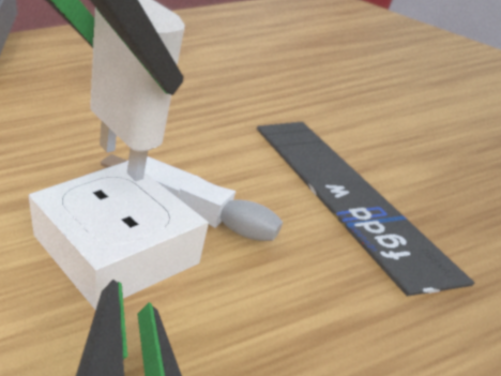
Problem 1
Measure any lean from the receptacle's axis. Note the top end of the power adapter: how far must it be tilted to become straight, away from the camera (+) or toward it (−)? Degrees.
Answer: 3°

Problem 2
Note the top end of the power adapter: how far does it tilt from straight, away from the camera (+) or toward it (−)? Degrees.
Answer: -3°

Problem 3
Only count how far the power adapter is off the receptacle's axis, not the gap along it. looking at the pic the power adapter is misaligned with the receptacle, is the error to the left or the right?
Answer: to the right

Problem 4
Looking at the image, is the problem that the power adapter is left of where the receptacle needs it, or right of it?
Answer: It's right of it.

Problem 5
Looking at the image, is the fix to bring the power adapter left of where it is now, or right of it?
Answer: The fix is to bring it left.

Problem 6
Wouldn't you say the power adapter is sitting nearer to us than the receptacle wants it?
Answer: No

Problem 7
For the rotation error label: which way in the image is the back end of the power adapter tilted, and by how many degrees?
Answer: Right, 4°
